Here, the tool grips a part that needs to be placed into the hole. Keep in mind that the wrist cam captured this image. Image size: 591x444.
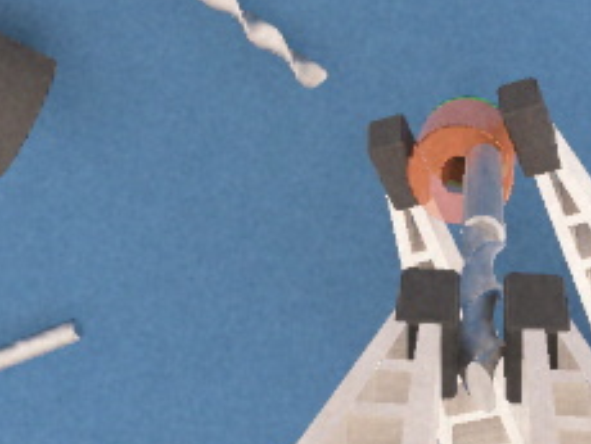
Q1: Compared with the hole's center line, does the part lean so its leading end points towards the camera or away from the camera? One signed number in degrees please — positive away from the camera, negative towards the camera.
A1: -2

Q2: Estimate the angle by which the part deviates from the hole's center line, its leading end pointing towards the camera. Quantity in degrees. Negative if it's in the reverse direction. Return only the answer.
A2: 2

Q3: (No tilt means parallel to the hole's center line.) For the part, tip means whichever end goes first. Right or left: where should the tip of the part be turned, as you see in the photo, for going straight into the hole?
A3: right

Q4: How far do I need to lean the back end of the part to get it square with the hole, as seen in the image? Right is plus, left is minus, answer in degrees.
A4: -4°

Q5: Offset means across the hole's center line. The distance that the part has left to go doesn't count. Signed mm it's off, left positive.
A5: -3.2 mm

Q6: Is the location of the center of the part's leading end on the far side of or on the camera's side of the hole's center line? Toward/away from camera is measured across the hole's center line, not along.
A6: camera's side

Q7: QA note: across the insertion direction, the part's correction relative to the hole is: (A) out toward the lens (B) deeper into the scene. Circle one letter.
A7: B
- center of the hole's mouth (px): (459, 175)
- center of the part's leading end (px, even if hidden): (483, 159)
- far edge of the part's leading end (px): (480, 173)
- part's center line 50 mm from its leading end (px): (482, 286)
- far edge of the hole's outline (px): (455, 193)
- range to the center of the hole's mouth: 20.4 cm
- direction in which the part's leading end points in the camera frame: [0.17, -0.19, 0.97]
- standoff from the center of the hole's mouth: 0.7 mm
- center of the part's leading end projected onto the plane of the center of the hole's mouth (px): (483, 158)
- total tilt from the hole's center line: 4°
